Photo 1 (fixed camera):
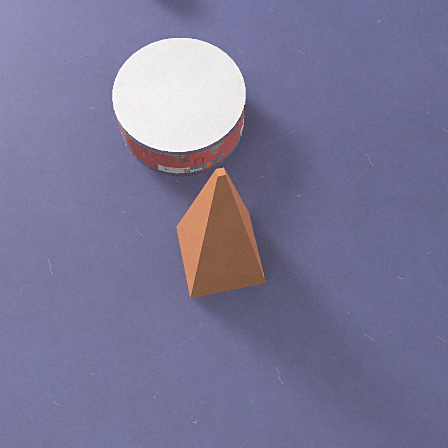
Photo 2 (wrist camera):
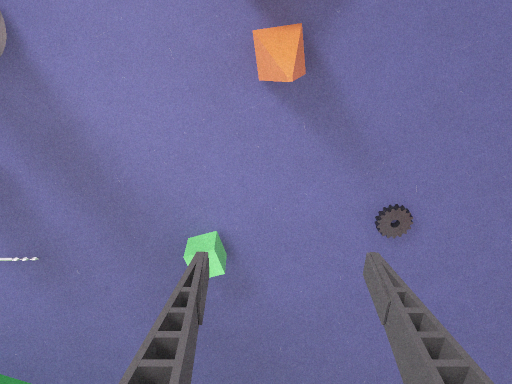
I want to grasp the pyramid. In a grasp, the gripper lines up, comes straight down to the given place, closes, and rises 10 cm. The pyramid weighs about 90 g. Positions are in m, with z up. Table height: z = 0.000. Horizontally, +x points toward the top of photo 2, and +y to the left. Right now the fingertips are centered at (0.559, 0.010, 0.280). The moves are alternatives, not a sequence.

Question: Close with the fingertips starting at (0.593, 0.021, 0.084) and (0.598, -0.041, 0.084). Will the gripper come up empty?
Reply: No.

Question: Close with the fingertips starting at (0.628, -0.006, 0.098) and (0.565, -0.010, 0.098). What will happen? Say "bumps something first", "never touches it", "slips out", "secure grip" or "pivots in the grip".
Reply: secure grip

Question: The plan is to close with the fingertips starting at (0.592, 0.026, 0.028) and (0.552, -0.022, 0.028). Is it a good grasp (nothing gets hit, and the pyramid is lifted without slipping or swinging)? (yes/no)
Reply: no

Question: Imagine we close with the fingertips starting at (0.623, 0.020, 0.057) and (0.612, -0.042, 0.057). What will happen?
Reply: A finger catches its edge, and pushes it aside.

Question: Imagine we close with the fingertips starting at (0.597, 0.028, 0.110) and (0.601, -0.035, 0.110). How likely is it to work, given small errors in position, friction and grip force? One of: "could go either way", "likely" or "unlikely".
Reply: likely

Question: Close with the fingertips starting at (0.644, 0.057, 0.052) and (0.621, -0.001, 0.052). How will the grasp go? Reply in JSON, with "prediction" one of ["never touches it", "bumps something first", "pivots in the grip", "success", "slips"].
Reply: {"prediction": "never touches it"}

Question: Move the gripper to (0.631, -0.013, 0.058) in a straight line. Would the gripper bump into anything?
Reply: No.

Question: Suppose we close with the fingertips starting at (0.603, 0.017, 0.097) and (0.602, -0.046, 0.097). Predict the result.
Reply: It's held firmly, and lifts cleanly.

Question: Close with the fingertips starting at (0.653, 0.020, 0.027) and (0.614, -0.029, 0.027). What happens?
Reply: A finger hits the can on the way in.
